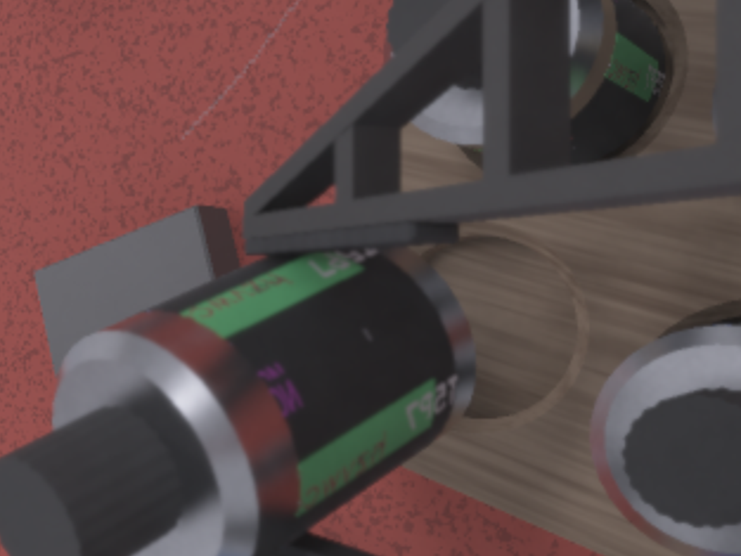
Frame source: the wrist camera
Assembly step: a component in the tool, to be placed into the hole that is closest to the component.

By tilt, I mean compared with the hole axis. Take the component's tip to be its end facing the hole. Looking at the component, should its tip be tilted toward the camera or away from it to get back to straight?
away
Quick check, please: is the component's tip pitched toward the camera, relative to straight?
Yes
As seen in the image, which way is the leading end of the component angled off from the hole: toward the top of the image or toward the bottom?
top
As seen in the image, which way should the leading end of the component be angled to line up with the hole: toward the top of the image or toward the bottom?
bottom
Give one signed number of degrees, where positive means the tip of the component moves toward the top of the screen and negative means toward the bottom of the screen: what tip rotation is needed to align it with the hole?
-17.3
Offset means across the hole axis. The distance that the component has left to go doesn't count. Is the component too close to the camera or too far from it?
Too close
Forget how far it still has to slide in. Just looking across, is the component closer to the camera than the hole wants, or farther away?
closer
